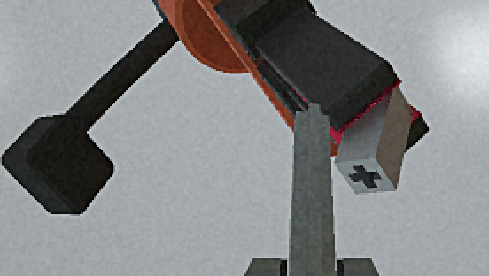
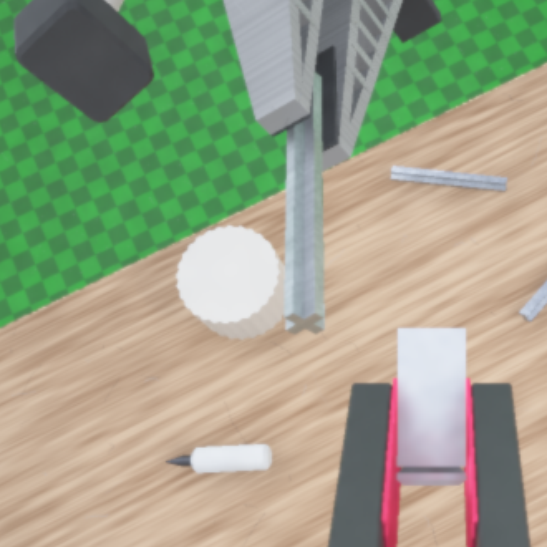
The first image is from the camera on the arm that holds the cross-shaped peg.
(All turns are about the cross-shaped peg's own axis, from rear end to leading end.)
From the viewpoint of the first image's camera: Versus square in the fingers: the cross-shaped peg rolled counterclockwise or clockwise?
clockwise

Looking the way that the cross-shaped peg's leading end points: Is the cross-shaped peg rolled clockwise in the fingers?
yes

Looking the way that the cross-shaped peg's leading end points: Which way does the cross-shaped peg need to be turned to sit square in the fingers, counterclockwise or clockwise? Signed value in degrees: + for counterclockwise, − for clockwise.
9

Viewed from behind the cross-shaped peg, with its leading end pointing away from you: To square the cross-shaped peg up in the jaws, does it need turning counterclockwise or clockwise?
counterclockwise
